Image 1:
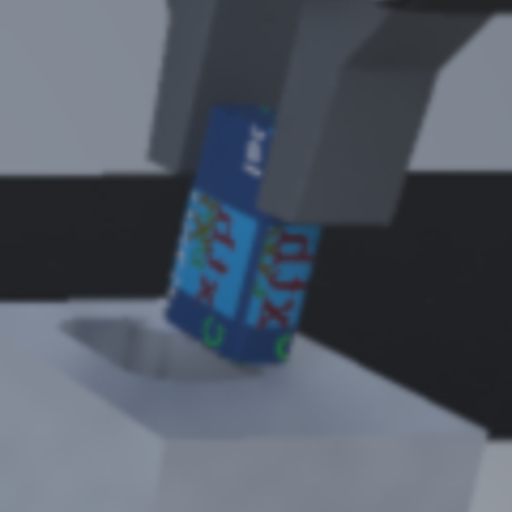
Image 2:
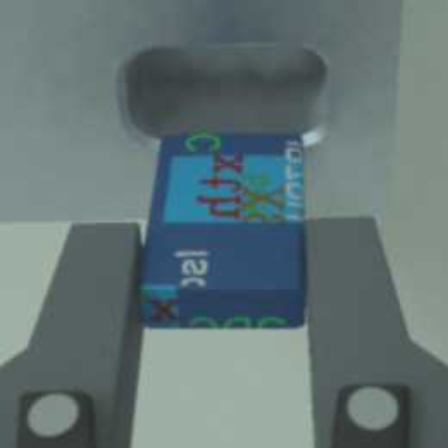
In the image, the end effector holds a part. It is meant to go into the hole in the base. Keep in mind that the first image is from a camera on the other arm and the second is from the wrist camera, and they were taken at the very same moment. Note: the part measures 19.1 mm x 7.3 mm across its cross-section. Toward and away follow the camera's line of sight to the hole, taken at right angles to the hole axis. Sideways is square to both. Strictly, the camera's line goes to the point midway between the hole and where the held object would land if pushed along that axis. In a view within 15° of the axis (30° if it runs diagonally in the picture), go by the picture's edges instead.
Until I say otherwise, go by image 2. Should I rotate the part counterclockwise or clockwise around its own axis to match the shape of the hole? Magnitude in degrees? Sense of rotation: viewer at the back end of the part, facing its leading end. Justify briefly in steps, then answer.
Across its leading end, its midline runs from [162, 153] to [303, 152]
Matched to the hole, that would run from [162, 153] to [303, 152]
So it's rolled about 0°
Answer: 0°
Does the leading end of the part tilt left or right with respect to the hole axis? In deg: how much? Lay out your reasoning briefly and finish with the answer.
Leading end at [232, 153]
20 mm back along its center line: [225, 260]
If it were straight, that would be at [229, 256]
The difference has a component of 4.1 px left
At about 8.42 px/mm, that's 4.1 / 8.42 = 0.5 mm
Its back end leans asin(0.5 / 20) = 1° that way, so its leading end points right
Answer: 1° right
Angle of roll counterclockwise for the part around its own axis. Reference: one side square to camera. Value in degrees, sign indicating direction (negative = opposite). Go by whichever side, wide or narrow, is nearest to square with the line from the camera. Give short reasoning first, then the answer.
Across its leading end, its midline runs from [162, 153] to [303, 152]
Square to the camera, that would run from [161, 148] to [303, 157]
So it's rolled about 6° counterclockwise
Answer: 6
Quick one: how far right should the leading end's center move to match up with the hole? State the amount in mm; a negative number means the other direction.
-0.9
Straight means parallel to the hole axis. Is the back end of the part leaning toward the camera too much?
No
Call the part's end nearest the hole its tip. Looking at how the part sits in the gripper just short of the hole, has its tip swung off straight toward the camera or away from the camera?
Its tip has swung 2° toward the camera.
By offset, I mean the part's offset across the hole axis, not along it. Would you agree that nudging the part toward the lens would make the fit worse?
No
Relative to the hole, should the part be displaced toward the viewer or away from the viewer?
Toward the viewer
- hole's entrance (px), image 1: [156, 347]
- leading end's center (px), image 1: [222, 341]
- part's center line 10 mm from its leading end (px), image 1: [242, 263]
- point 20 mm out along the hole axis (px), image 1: [185, 188]
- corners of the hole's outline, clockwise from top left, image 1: [53, 320], [163, 318], [268, 376], [149, 379]
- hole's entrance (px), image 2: [227, 98]
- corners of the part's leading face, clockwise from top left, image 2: [159, 132], [303, 131], [303, 173], [164, 174]
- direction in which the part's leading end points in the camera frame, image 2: [0.02, -0.61, 0.79]
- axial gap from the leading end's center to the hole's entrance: 0.5 mm
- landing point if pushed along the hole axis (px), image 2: [232, 150]
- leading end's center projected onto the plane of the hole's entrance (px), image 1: [222, 345]
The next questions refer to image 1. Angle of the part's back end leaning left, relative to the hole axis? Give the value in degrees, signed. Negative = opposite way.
-3
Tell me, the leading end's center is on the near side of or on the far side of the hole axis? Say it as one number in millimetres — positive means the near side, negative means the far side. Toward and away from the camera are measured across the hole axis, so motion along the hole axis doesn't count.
-4.4
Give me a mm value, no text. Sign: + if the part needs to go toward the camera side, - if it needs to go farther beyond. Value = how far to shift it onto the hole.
4.4
